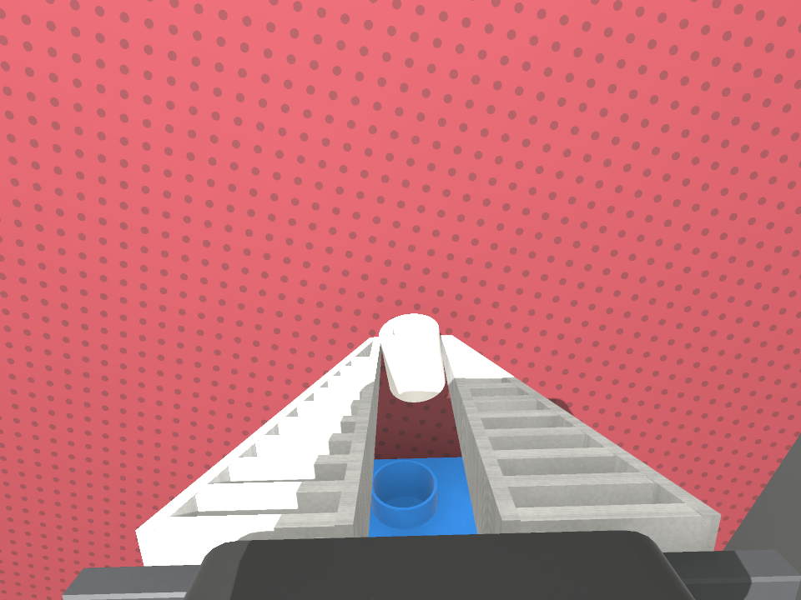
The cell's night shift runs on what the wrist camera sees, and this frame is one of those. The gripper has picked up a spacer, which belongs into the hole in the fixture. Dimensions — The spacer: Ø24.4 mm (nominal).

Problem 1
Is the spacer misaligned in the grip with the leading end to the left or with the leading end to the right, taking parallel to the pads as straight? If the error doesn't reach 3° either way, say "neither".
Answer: right
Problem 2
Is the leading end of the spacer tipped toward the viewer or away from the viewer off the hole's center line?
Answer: away
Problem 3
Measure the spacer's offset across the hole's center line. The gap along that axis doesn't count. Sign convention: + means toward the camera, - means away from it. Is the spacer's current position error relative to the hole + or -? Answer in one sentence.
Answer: The error is -.
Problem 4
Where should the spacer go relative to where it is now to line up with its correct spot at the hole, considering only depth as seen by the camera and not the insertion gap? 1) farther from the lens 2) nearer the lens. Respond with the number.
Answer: 2
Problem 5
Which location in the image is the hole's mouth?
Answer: [403, 483]
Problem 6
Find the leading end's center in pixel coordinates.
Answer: [417, 382]
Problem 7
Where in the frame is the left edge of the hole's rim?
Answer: [373, 483]
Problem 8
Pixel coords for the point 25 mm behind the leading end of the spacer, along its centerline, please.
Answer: [409, 335]
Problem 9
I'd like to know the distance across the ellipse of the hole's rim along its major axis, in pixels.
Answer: 61 px
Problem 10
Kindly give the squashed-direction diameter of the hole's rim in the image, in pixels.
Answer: 46 px
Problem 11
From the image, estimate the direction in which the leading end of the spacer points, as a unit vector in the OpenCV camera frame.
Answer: [0.14, 0.85, 0.50]
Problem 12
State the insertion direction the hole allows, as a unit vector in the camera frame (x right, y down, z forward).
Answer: [0.03, 0.93, 0.35]
